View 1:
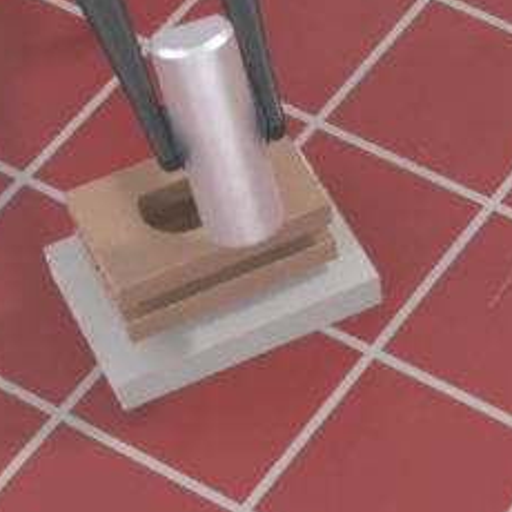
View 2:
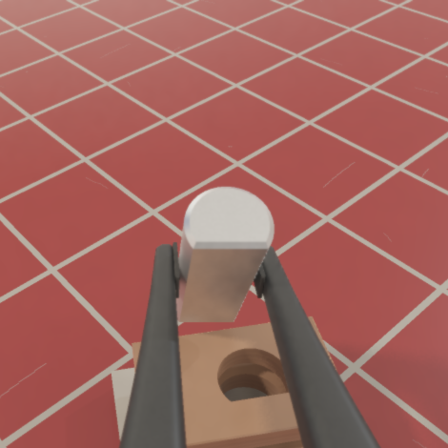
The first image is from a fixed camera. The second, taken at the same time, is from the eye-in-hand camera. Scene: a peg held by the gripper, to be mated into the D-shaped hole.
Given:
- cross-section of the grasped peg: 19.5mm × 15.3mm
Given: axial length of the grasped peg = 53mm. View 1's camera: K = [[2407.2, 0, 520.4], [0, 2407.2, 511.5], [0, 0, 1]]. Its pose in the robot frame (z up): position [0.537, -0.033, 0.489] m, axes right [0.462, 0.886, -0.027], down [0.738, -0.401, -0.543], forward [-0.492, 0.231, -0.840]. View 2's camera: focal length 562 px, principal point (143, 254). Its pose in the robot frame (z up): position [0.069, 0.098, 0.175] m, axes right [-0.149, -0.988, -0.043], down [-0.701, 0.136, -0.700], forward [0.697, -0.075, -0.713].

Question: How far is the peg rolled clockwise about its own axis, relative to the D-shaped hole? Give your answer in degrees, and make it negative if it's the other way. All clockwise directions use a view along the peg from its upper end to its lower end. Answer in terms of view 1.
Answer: 9

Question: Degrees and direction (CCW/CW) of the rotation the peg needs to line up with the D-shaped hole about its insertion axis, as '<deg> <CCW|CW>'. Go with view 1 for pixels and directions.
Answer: 9 CCW

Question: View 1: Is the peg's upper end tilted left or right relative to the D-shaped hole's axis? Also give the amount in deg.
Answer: left, 4°

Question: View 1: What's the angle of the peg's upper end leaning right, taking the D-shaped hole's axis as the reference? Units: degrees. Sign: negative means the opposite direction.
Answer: -4

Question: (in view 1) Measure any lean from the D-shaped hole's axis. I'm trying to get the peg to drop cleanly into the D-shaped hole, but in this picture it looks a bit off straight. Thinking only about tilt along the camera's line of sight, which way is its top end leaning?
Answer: Away from the camera

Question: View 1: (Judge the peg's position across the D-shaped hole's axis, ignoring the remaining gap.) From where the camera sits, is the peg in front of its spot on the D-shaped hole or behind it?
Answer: in front

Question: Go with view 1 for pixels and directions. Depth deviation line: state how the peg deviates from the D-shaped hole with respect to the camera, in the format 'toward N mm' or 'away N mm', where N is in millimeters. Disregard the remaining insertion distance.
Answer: toward 19.2 mm

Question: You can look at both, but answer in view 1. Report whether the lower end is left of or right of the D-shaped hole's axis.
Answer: right

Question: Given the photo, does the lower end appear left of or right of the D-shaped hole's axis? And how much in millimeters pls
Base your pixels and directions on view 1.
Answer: right, 14.5 mm

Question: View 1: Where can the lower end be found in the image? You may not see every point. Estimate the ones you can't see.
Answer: (246, 227)

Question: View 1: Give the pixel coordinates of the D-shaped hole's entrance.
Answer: (179, 200)

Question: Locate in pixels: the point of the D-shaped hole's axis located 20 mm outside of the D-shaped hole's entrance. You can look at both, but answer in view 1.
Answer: (166, 146)

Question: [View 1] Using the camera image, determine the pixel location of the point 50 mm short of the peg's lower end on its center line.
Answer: (192, 42)

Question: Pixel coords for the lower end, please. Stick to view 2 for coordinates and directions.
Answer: (205, 305)

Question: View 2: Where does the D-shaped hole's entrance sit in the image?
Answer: (253, 378)

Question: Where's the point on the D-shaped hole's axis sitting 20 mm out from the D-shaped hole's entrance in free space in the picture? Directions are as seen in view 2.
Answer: (261, 336)

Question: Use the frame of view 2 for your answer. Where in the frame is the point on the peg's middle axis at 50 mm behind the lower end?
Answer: (227, 228)

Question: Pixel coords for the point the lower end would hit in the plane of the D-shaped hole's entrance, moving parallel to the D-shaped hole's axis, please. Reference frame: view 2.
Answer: (204, 321)

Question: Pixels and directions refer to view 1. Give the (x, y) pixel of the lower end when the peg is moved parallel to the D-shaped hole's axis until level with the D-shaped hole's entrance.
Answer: (250, 248)
